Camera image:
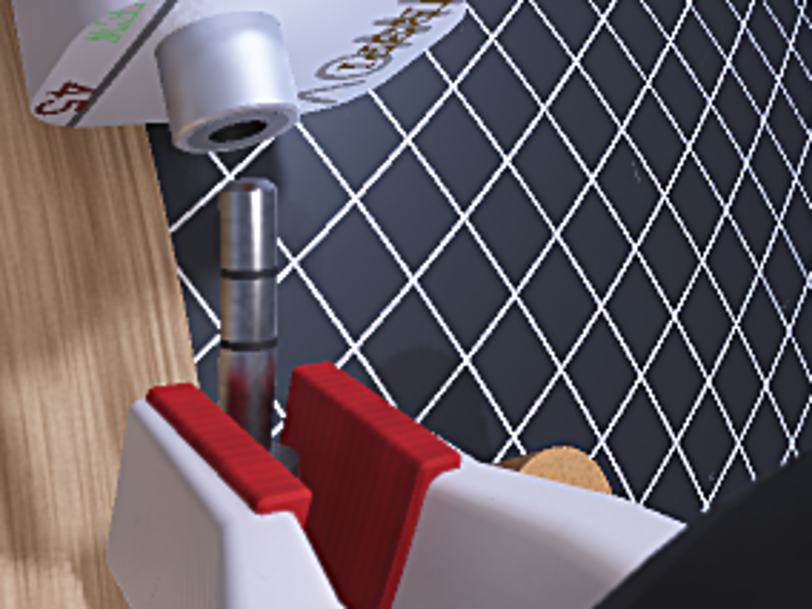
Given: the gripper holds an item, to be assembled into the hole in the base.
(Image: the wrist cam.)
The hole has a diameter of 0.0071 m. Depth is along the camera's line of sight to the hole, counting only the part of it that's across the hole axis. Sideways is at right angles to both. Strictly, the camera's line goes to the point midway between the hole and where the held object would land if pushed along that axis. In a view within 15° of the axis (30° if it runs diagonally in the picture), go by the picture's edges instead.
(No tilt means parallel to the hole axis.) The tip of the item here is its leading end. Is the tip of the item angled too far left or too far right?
Too far right
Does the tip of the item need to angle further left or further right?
Further left
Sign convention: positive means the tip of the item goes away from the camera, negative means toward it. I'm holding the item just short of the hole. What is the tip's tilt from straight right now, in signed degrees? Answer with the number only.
-17
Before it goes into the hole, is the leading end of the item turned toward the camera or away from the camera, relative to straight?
toward
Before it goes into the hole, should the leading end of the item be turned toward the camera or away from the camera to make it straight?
away
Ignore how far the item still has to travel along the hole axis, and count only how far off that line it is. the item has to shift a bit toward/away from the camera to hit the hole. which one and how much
away, 7.3 mm
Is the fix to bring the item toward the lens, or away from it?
Away from the lens, 7.3 mm.
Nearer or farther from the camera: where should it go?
farther
